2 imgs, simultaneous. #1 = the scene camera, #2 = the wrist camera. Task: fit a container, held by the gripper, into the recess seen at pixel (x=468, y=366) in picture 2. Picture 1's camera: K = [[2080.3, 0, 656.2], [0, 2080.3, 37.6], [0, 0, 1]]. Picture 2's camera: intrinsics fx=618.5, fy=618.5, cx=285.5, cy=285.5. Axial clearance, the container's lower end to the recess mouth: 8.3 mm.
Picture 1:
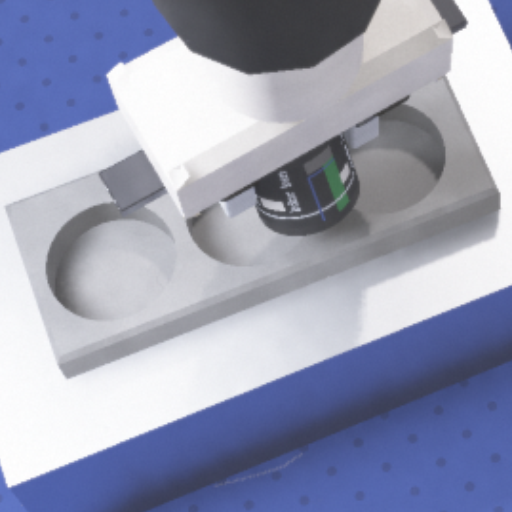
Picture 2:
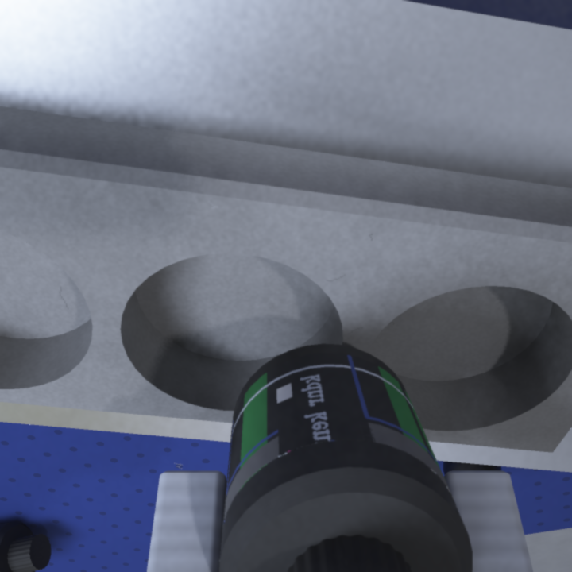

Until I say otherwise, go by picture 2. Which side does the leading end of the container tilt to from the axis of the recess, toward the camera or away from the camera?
away

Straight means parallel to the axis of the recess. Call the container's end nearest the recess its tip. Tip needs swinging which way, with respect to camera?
Toward the camera.

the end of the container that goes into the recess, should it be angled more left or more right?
right
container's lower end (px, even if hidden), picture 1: [310, 201]
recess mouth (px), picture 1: [383, 156]
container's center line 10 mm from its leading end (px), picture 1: [302, 179]
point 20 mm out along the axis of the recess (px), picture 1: [378, 128]
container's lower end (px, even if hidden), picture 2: [321, 419]
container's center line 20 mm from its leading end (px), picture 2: [333, 490]
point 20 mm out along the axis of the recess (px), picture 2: [497, 458]
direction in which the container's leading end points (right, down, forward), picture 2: [-0.03, -0.34, 0.94]
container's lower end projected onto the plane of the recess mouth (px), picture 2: [319, 384]
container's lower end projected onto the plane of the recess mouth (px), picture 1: [313, 212]

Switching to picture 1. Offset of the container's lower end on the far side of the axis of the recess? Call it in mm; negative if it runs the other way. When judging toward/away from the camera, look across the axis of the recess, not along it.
-13.6

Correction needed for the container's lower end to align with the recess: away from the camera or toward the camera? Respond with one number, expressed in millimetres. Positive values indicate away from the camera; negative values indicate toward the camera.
+13.6
